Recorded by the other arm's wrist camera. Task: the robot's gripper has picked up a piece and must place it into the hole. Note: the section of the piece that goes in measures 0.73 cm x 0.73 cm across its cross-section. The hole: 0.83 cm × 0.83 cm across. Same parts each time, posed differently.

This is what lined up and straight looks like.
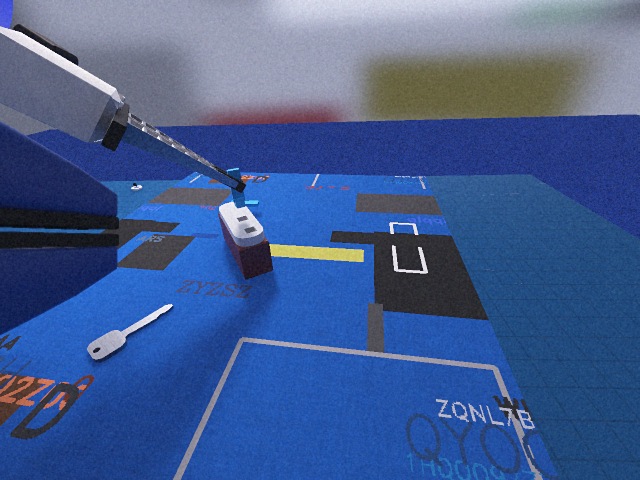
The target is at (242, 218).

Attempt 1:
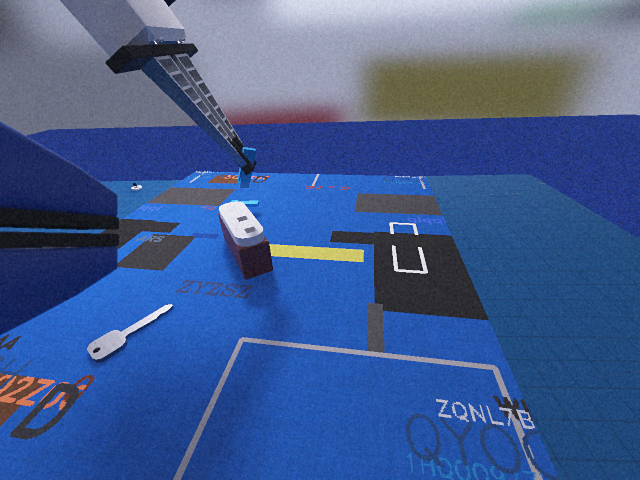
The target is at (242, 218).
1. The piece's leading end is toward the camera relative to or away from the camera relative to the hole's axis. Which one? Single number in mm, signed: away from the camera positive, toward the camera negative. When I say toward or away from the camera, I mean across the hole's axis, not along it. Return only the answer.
1.1
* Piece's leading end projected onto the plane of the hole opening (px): (248, 217)

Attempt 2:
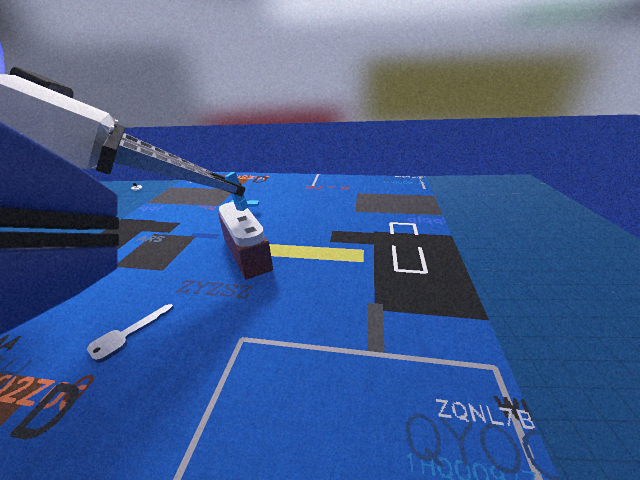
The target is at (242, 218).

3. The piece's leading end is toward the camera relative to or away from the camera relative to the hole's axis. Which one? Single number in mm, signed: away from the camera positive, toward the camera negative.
2.9
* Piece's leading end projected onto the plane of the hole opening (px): (244, 216)

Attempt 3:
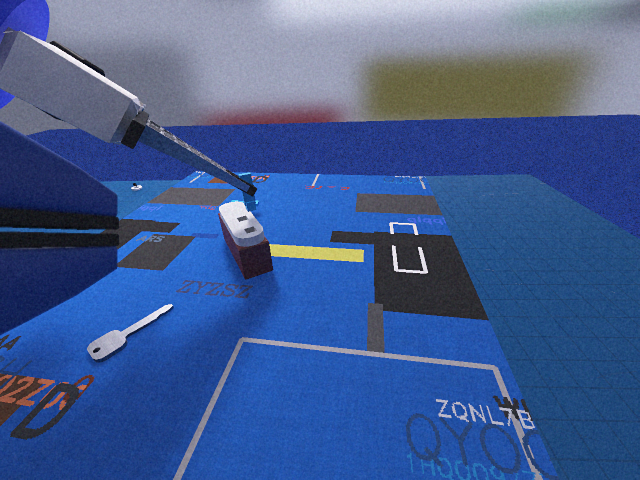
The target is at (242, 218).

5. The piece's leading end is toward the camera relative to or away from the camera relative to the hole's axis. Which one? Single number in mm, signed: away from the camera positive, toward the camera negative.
2.0
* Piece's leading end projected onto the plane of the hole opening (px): (252, 216)

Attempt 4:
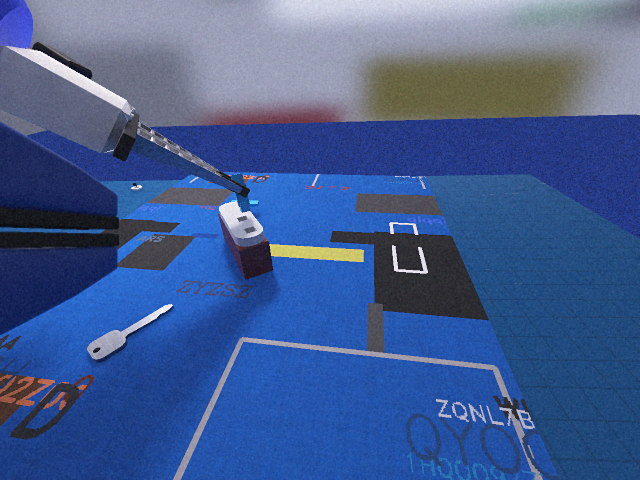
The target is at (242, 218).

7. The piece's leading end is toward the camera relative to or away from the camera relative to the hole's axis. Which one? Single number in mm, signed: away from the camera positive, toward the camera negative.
0.9
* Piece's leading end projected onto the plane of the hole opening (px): (246, 217)

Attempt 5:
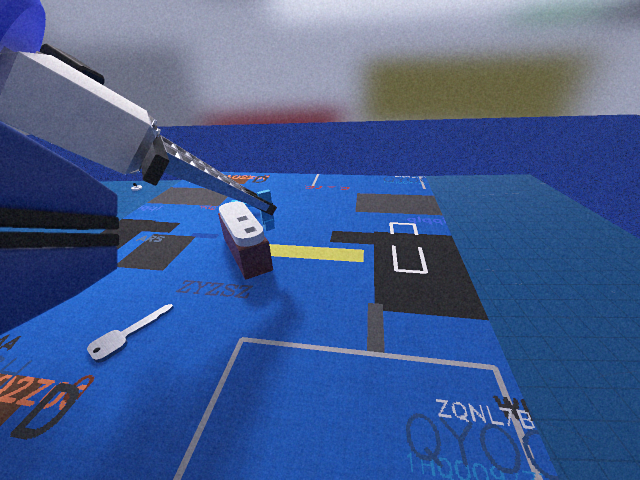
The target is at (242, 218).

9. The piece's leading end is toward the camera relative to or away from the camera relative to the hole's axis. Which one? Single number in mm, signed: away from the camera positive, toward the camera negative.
-23.7
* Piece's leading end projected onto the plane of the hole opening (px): (269, 228)

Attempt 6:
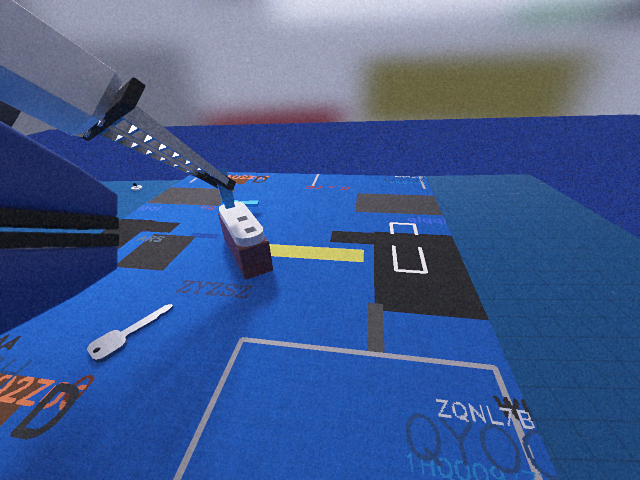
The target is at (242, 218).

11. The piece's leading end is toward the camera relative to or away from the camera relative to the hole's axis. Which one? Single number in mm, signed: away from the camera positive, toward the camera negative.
-1.8
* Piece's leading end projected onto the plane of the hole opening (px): (233, 221)

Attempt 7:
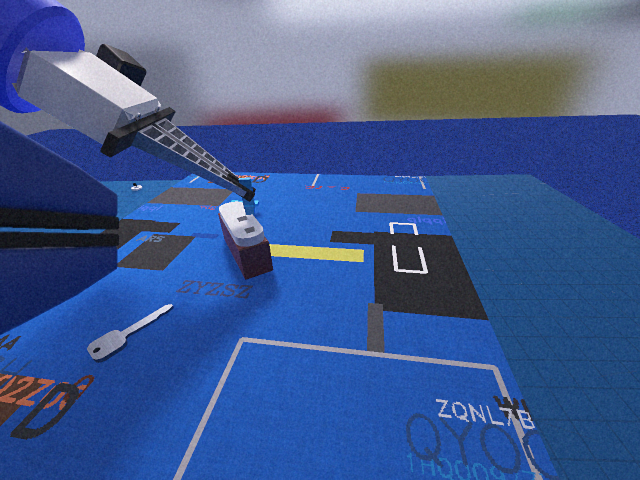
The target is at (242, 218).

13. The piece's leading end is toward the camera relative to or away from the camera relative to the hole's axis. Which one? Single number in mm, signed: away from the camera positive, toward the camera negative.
3.0
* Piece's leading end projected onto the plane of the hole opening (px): (251, 215)
